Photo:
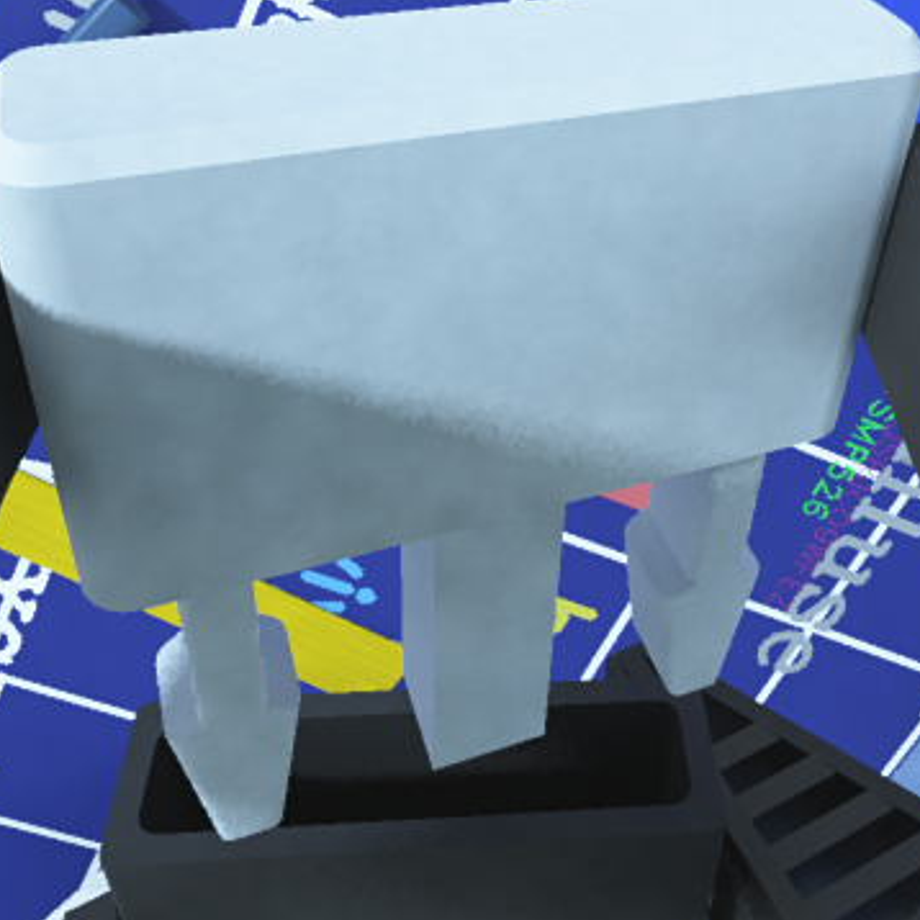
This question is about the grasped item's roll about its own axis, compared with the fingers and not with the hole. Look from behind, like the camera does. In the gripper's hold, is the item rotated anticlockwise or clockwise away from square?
It's rotated anticlockwise by 19.5 degrees.
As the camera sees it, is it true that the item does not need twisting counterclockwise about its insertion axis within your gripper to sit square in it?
Yes
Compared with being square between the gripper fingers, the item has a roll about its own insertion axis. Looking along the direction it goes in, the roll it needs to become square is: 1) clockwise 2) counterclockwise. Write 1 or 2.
1
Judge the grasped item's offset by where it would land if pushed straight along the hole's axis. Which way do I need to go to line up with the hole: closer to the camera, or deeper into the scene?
Deeper into the scene.
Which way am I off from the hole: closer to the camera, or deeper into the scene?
Closer to the camera.
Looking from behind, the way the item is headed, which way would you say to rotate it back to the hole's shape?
Clockwise.
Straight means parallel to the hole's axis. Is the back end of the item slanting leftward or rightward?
It slants rightward.
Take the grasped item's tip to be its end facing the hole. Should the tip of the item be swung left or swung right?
It should be swung right.
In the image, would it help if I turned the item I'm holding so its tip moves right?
Yes
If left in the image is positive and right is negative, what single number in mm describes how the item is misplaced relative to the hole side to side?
-3.4 mm
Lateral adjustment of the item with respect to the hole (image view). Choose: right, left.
Left
